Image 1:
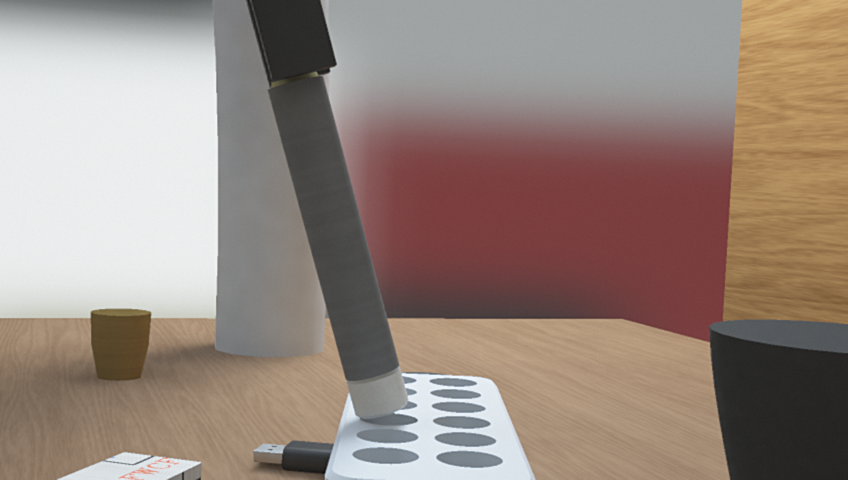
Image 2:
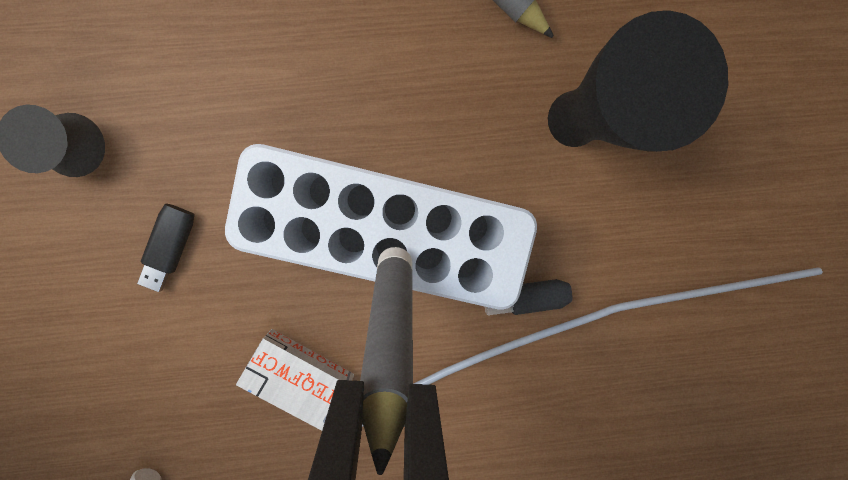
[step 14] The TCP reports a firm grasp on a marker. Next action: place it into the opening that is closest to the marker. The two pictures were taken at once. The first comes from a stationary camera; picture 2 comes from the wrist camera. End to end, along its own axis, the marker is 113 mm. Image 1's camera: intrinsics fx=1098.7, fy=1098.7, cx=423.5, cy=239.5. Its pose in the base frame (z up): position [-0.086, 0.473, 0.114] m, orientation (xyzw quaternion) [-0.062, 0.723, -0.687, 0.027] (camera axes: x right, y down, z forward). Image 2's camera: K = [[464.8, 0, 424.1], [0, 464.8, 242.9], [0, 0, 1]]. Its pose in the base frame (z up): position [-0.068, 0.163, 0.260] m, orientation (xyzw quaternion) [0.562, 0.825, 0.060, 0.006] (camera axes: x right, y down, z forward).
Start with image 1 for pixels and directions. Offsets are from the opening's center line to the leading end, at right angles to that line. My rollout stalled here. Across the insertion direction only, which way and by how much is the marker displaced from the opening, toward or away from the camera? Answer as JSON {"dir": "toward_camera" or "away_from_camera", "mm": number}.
{"dir": "toward_camera", "mm": 2.9}
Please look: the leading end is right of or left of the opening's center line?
Left
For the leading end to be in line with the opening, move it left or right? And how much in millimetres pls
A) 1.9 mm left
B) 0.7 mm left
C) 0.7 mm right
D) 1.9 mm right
D
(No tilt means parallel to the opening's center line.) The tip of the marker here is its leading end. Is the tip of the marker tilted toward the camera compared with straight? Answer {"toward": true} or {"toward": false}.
{"toward": false}
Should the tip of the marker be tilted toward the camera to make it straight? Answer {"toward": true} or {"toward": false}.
{"toward": true}
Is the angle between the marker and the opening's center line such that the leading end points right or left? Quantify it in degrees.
Right, 17°
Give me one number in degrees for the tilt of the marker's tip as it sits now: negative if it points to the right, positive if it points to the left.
-17°
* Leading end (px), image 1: (382, 410)
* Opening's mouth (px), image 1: (389, 419)
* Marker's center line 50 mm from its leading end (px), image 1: (336, 237)
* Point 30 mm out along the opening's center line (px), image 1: (393, 313)
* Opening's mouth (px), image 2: (390, 255)
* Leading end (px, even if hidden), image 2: (395, 261)
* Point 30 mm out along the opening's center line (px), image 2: (388, 265)
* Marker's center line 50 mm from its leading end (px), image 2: (390, 322)
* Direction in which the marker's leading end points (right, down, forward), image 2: [-0.03, -0.40, 0.92]
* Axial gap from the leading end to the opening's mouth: 3.0 mm
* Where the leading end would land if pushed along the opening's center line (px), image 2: (395, 260)
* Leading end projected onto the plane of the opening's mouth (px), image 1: (382, 421)
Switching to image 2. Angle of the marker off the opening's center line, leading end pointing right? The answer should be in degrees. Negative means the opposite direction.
2
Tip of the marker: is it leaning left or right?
Right.
